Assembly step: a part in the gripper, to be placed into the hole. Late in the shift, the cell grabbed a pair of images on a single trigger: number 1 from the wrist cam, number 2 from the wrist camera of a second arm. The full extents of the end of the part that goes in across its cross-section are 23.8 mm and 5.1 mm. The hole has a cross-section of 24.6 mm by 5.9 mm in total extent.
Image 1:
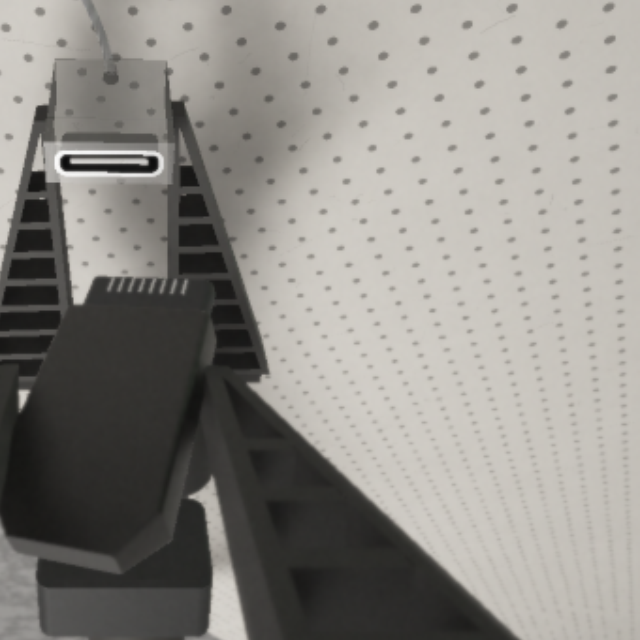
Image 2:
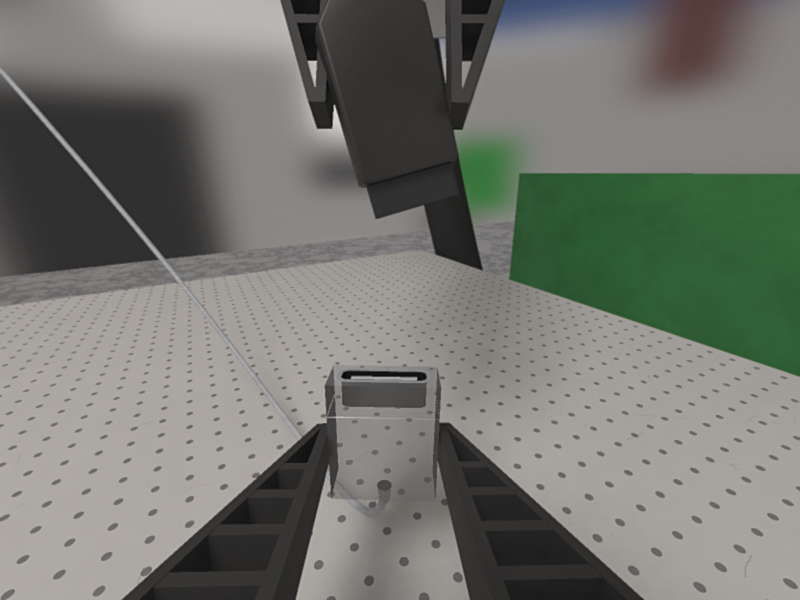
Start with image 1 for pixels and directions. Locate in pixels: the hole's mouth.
(109, 163)
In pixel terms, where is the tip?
(153, 286)
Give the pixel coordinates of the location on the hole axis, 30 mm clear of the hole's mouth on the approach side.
(107, 252)
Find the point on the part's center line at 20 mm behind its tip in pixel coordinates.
(123, 373)
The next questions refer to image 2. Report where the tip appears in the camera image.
(417, 206)
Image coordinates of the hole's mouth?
(384, 375)
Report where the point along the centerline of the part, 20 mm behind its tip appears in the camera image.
(397, 128)
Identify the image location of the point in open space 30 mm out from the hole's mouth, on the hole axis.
(383, 273)
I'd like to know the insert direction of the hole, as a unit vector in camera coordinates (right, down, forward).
[-0.01, 0.95, 0.31]
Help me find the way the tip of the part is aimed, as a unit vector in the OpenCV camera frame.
[0.27, 0.92, 0.28]
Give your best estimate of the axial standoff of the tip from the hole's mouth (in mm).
47 mm
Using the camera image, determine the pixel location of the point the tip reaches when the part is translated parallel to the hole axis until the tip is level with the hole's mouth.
(413, 363)
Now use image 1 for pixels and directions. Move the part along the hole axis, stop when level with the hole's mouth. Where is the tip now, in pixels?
(145, 136)
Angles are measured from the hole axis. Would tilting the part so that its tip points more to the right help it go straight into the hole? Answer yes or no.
no
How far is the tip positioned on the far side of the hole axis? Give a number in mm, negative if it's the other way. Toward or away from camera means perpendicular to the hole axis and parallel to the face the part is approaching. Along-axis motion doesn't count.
-8
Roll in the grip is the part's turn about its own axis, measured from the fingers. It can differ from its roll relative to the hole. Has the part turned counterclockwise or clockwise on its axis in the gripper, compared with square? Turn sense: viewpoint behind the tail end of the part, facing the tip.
counterclockwise
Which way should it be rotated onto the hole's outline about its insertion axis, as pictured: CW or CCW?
CW
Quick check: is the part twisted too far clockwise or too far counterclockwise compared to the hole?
counterclockwise
